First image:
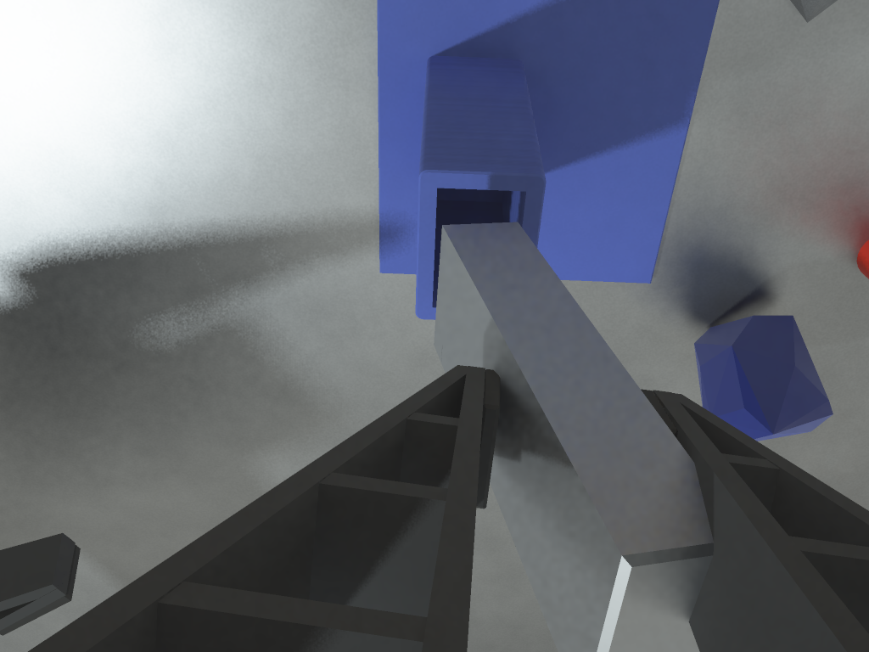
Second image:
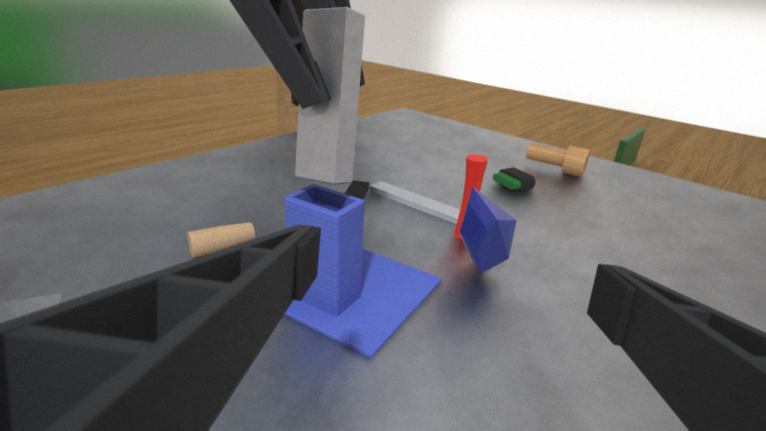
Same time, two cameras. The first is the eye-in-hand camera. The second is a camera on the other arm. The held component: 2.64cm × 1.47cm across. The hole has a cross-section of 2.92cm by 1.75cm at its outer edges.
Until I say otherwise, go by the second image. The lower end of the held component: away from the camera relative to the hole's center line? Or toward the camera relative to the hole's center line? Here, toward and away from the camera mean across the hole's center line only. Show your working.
The second image: tip at [323, 180], hole at [324, 198]
The first image: tip at [473, 283], hole at [476, 252]
Let g be the gap along the axis, d the offset away from the second image's camera, and s the offset to the right in the second image
s ≈ -0.6 mm
In the second image it looks 9.7 mm out along the axis: 0.91 g + 0.42 d = 9.7
In the first image it looks -1.0 mm across the axis (right is positive): 0.84 d + 0.54 s = -1.0
Solving: g = 11.0 mm, d = -0.8 mm
Answer: Toward
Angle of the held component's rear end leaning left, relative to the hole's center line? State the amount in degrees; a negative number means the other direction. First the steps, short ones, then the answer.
Tip at [323, 180]
50 mm back along its center line: [329, 81]
If it were straight, that would be at [322, 82]
The difference has a component of 7.2 px right
At about 2.07 px/mm, that's 7.2 / 2.07 = 3.5 mm
Its rear end leans asin(3.5 / 50) = 4° that way, so its tip points left
Answer: -4
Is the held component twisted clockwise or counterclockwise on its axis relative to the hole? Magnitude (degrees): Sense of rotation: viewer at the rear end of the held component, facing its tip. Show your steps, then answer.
Across its tip, its midline runs from [305, 176] to [341, 183]
Matched to the hole, that would run from [305, 176] to [342, 183]
So it's rolled about 2° clockwise
Answer: Clockwise, 2°
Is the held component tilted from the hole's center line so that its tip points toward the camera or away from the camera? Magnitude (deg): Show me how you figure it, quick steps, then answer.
If it were straight, the held component would be seen about 67° from end-on
It's seen about 82° from end-on
Its rear end leans 82 - 67 = 15° away from the camera, so its tip points toward the camera
Answer: Toward, 15°
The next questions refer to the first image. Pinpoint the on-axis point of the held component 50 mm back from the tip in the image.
[562, 448]
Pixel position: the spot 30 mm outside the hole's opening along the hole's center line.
[480, 343]
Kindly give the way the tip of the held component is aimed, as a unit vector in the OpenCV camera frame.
[-0.22, -0.52, 0.82]
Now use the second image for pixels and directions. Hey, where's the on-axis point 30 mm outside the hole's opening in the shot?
[324, 145]
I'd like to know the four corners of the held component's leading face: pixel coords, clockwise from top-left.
[297, 177], [314, 176], [349, 182], [333, 184]
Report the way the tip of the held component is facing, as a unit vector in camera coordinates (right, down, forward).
[-0.09, 0.97, 0.21]
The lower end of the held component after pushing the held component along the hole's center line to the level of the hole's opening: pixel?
[323, 199]
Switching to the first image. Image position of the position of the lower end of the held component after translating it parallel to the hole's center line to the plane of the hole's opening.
[472, 252]
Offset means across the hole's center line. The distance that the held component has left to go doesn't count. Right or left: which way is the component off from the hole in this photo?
It's off to the left.
